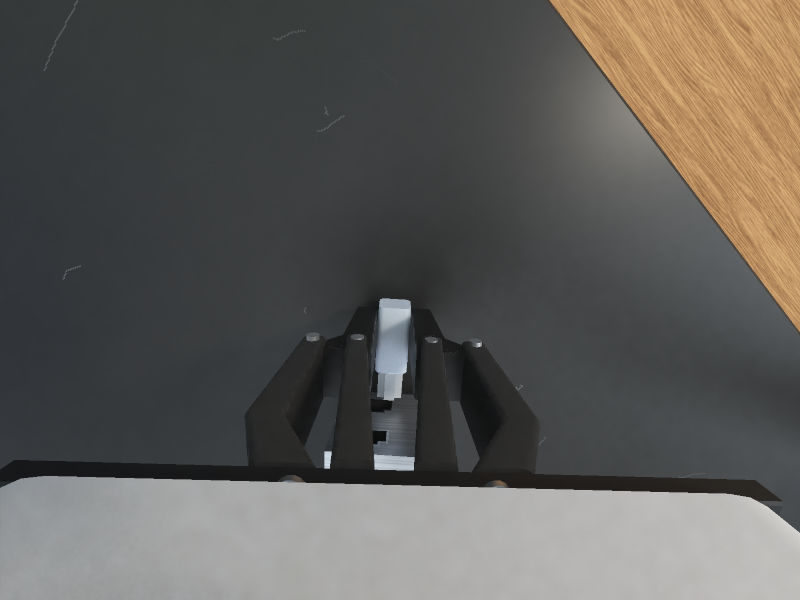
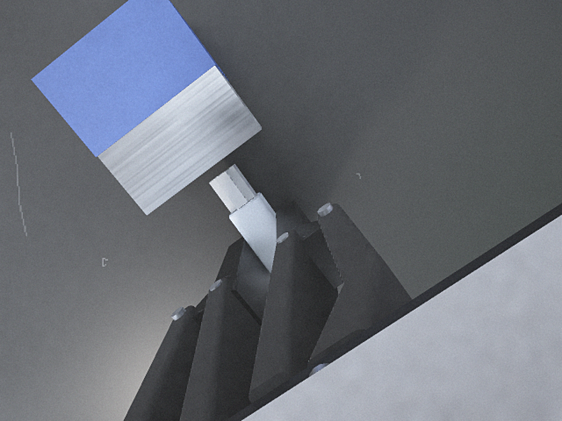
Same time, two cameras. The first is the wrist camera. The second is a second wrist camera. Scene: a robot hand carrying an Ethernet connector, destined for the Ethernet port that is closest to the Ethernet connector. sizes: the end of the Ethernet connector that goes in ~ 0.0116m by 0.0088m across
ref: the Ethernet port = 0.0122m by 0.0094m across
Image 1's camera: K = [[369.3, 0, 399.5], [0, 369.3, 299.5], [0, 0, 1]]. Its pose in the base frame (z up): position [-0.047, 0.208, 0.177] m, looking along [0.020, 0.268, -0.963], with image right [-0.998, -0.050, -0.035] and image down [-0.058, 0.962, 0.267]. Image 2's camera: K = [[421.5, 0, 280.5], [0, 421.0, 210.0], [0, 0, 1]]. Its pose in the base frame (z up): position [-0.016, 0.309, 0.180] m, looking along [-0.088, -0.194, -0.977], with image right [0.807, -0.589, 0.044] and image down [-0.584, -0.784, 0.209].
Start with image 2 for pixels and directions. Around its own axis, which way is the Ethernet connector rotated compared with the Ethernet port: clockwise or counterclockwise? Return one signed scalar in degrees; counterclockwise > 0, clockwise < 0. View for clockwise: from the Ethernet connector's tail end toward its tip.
+2.8

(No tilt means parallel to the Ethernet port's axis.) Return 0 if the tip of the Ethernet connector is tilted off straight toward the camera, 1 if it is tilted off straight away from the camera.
1

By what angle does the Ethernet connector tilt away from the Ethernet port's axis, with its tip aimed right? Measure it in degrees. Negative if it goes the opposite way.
+1.4

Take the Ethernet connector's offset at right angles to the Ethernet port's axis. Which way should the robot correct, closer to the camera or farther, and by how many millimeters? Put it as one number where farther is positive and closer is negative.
-2.7 mm

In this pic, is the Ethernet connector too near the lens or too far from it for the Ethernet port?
Too far
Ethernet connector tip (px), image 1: (389, 394)
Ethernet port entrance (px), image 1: (377, 404)
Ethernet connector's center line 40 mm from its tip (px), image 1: (394, 318)
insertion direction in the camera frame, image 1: [-0.05, 0.96, 0.27]
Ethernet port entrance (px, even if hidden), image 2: (224, 155)
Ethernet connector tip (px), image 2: (222, 173)
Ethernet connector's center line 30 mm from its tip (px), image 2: (266, 233)
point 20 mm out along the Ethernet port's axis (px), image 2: (255, 196)
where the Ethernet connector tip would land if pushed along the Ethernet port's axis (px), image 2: (214, 162)
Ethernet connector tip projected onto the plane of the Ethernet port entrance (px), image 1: (388, 403)

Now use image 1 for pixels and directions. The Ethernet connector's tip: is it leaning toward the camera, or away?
away
